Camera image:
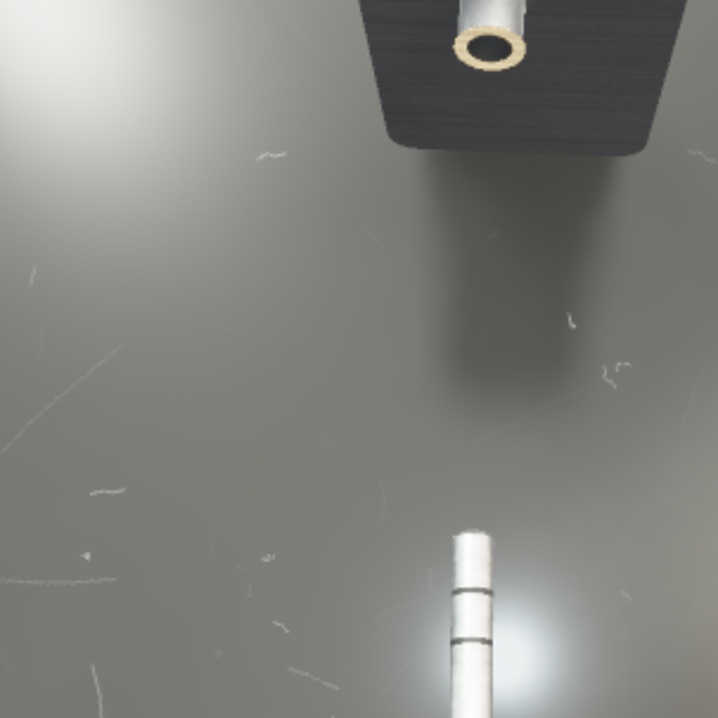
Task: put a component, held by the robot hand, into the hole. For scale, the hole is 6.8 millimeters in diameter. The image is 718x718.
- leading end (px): (473, 534)
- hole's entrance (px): (489, 48)
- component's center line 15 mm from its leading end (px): (472, 631)
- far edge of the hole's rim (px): (489, 62)
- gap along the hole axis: 69.8 mm
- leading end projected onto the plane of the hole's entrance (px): (499, 49)

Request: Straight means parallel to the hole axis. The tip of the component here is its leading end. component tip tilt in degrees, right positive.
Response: -2

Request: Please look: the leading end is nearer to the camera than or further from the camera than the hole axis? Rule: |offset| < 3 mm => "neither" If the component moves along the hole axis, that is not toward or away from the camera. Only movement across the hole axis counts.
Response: neither

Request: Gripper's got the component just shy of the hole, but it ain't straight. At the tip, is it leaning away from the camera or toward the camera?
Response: Away

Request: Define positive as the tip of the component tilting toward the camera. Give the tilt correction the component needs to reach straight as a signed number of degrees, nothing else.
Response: 12
